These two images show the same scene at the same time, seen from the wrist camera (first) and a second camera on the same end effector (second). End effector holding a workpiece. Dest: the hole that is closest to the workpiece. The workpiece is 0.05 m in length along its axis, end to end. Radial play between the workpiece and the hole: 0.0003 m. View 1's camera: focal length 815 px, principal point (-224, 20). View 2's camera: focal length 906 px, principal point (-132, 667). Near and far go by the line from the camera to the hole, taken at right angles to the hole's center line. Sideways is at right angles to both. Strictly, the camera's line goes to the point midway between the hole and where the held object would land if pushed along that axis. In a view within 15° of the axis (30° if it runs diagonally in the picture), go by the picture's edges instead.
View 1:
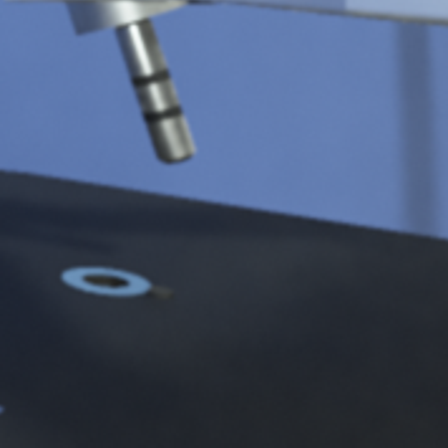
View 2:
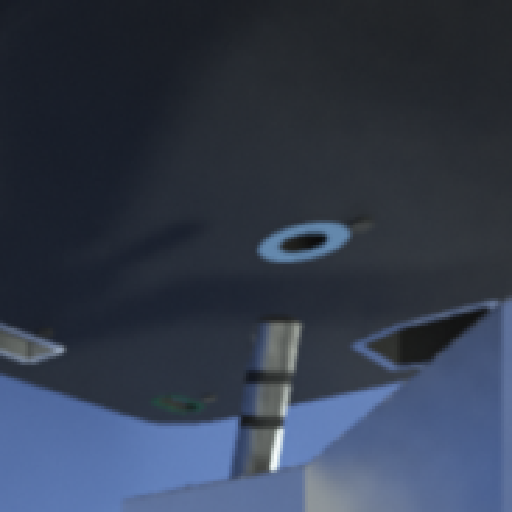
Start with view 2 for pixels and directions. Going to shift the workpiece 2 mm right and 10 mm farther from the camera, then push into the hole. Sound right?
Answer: No. Swing the workpiece's tail end 10° right and 15° closer to the camera, pivoting on its leading end. Then make that move, and slide it straight in.
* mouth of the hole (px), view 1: (105, 281)
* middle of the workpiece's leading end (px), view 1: (177, 160)
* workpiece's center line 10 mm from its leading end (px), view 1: (144, 59)
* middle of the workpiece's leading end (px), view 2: (278, 317)
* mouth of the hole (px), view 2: (303, 242)
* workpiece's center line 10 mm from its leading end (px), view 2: (257, 443)
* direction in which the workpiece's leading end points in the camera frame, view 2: [0.04, -0.95, -0.29]
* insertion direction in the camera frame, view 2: [0.00, -1.00, 0.00]
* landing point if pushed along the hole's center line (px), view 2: (278, 194)
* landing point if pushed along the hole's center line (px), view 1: (177, 265)
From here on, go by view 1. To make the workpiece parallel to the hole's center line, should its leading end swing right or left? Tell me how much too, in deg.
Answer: 17° left
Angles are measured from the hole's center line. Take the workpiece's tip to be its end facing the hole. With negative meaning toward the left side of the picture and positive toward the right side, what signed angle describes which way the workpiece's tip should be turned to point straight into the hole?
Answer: -17°
